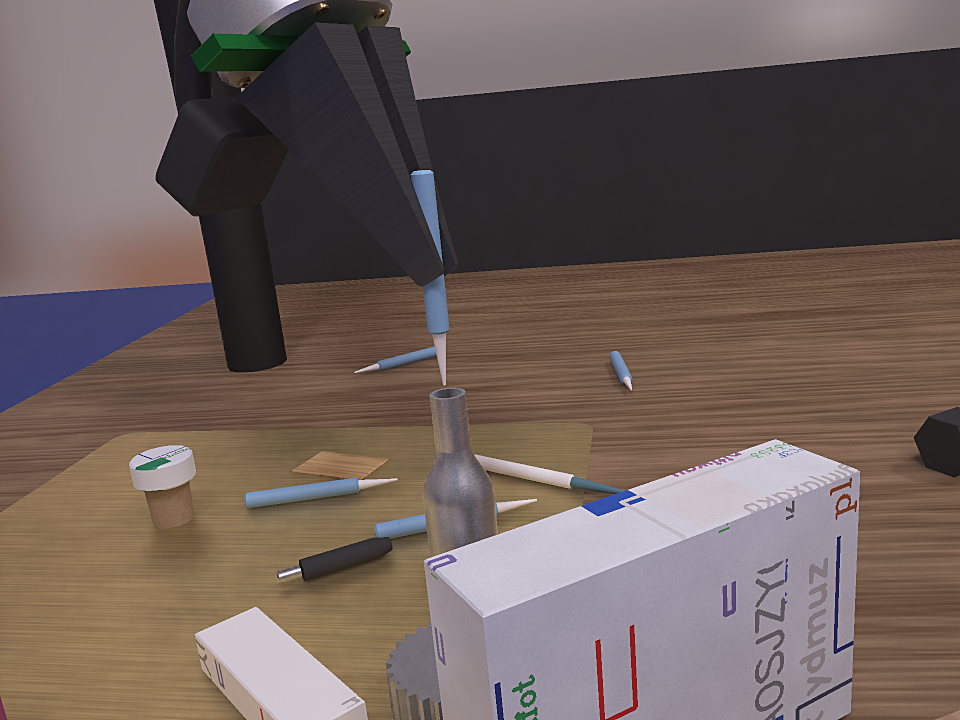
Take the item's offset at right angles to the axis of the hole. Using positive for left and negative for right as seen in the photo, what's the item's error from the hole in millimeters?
+0.8 mm
